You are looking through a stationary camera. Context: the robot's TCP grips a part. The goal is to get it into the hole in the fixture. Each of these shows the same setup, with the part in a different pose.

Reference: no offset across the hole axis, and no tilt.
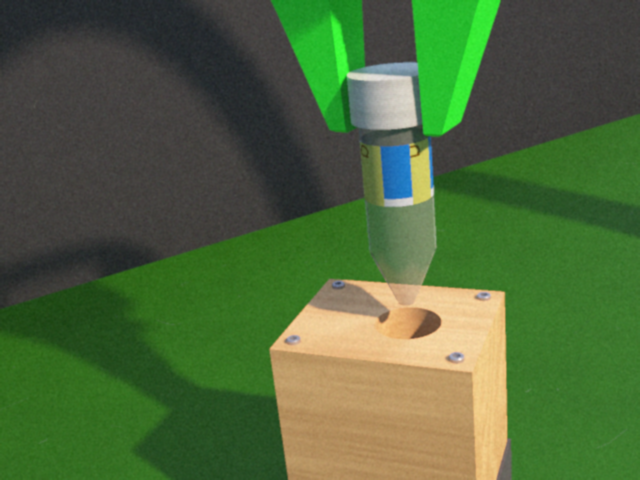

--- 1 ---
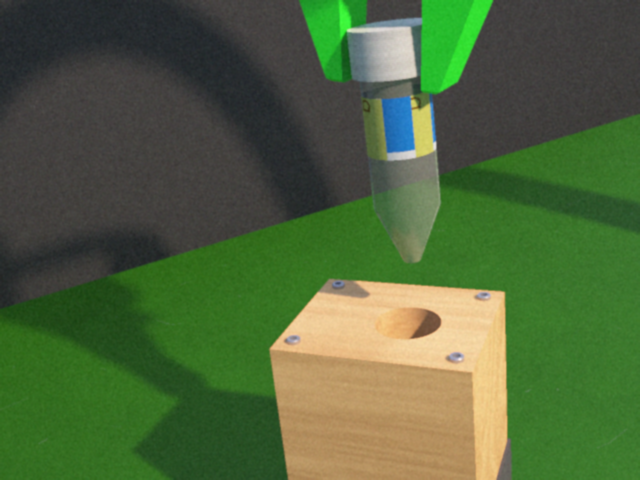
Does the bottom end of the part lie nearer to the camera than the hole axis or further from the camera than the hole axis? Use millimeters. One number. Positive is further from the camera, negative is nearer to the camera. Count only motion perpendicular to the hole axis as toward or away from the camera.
5.4
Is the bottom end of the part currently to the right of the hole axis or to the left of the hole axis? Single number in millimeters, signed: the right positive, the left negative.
2.6
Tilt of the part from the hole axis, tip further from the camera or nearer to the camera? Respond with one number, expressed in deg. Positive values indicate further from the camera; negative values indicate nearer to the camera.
-1
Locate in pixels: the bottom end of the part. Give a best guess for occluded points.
(412, 260)
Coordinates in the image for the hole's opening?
(407, 322)

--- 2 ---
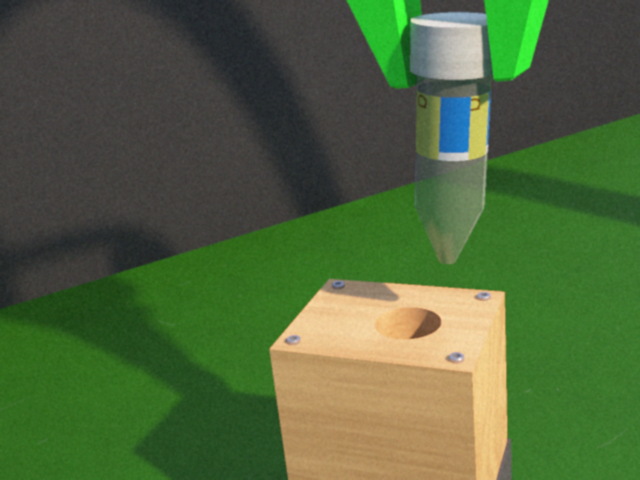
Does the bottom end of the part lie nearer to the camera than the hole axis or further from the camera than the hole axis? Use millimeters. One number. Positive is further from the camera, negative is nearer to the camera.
1.5
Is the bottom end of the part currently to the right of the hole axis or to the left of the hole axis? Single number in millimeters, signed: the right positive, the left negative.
12.8
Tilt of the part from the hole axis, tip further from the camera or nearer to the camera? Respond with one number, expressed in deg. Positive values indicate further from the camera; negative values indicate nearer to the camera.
2
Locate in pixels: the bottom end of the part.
(447, 260)
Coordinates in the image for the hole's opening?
(407, 322)

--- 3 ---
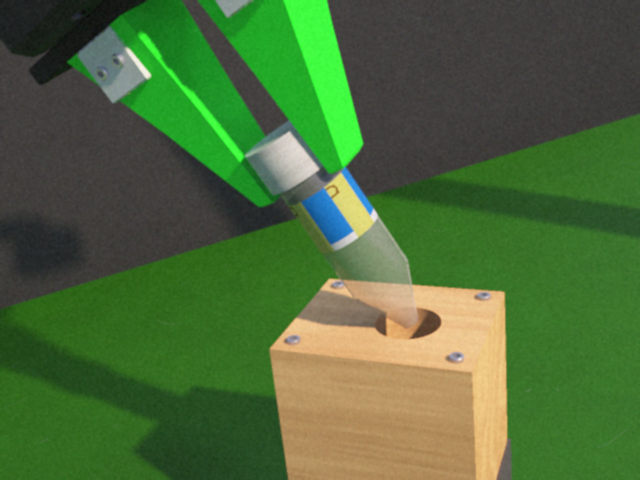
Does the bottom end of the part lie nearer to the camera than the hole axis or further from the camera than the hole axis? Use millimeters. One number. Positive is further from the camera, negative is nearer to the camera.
-2.9
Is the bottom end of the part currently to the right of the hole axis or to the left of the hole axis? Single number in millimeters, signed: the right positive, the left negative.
0.9
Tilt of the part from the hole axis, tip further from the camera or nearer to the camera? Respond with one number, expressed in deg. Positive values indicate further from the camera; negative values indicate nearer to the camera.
-2
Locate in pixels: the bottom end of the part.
(410, 323)
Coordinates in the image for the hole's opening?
(407, 322)

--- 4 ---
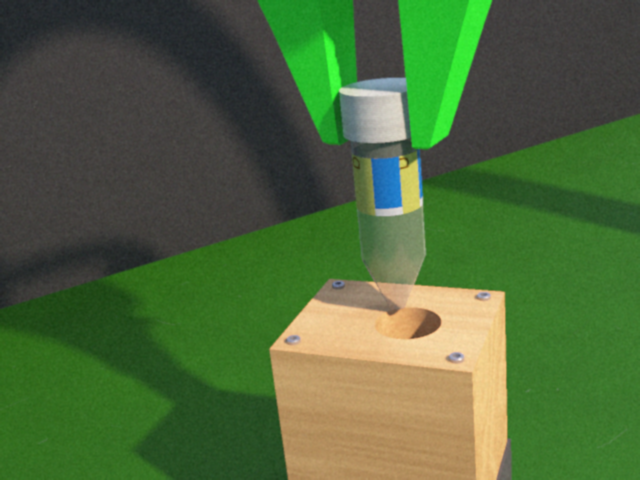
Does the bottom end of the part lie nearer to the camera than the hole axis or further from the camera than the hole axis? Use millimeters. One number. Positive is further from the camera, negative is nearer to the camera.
8.3
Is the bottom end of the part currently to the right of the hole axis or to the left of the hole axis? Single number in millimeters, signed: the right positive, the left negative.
-2.9
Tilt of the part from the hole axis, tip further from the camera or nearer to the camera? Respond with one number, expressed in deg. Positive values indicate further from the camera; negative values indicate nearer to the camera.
0
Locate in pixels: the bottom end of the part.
(397, 306)
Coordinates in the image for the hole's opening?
(407, 322)

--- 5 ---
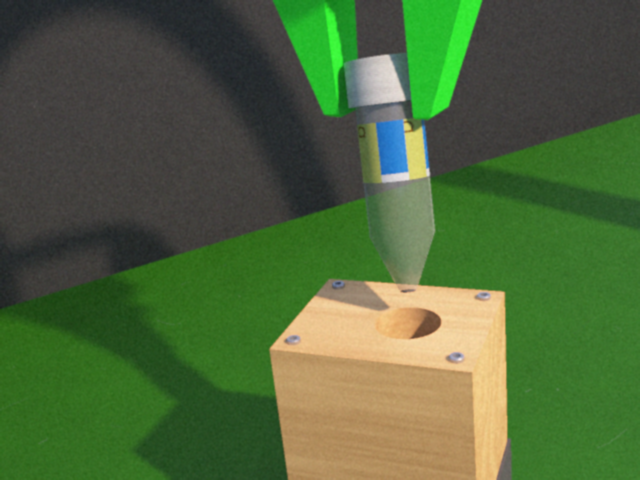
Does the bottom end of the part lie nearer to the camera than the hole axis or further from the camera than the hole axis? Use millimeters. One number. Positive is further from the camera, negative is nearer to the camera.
2.7
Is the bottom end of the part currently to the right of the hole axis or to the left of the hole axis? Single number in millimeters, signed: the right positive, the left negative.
0.8
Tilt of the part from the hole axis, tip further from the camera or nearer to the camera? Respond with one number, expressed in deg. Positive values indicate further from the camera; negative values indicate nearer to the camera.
-14
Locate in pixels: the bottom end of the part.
(408, 290)
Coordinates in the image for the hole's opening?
(407, 322)

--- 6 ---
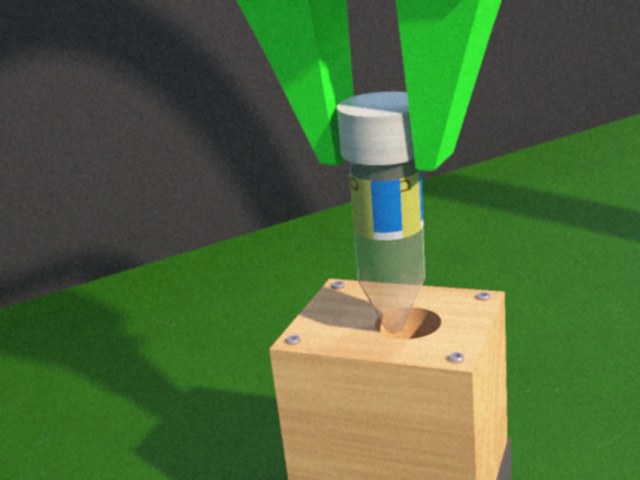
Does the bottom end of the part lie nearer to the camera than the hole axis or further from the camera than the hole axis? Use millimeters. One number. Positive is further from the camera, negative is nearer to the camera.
-4.0
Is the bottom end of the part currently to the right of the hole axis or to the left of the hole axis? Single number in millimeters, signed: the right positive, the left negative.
-4.3
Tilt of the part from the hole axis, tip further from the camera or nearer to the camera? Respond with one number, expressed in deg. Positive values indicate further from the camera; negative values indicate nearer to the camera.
3
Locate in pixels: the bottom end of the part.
(394, 329)
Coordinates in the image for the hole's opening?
(407, 322)

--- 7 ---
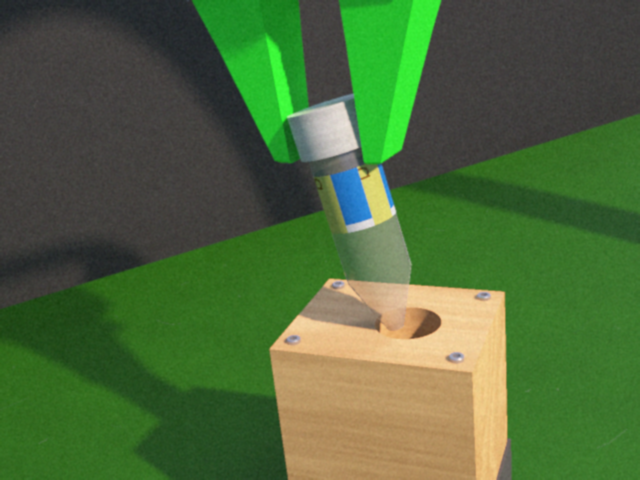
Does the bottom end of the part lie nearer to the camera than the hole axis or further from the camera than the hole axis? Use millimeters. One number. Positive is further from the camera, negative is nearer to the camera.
-3.9
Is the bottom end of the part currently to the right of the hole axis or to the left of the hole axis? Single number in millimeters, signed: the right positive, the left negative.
-3.7
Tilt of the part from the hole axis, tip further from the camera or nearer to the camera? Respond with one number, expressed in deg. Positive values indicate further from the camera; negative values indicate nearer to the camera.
-7
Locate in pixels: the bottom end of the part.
(395, 327)
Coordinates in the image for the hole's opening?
(407, 322)
